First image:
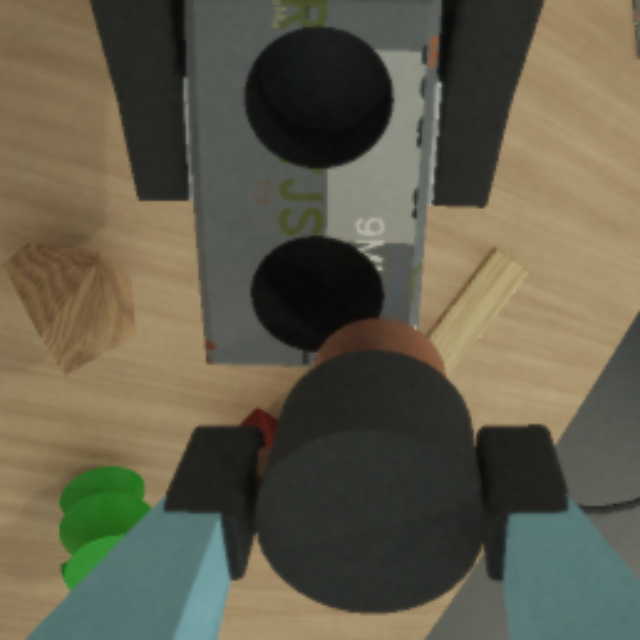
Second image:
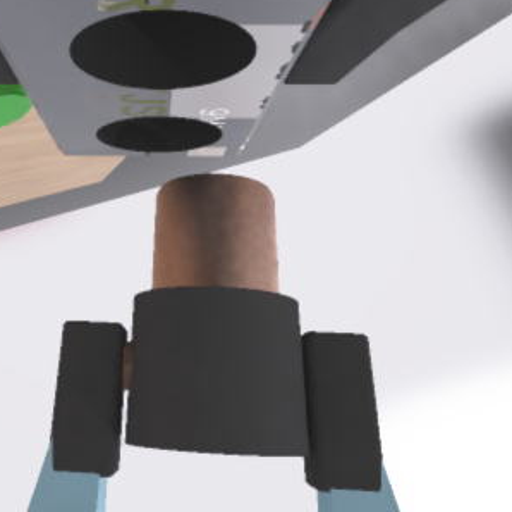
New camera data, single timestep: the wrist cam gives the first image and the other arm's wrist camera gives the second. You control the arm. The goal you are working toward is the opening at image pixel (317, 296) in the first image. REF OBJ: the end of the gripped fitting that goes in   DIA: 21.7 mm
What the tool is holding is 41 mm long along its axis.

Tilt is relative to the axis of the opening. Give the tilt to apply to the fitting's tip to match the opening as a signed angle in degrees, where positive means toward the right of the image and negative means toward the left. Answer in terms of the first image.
-3°
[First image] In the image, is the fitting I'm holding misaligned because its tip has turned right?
Yes
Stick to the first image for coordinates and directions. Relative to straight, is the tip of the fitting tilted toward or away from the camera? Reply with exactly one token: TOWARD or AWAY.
AWAY
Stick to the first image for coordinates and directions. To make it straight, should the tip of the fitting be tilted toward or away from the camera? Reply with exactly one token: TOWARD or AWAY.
TOWARD
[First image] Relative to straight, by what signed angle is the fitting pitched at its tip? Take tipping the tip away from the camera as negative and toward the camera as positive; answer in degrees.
-9°
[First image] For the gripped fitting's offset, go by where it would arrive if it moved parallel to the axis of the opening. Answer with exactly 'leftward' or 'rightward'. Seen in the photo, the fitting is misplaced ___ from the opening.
rightward
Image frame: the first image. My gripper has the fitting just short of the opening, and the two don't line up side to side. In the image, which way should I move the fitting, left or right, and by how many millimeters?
Left, 10.5 mm
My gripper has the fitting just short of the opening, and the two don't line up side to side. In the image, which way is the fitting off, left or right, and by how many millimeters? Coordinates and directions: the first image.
Right, 10.5 mm
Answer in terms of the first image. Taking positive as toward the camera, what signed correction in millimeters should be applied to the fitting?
+10.1 mm
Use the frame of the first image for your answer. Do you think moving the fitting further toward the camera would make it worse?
No
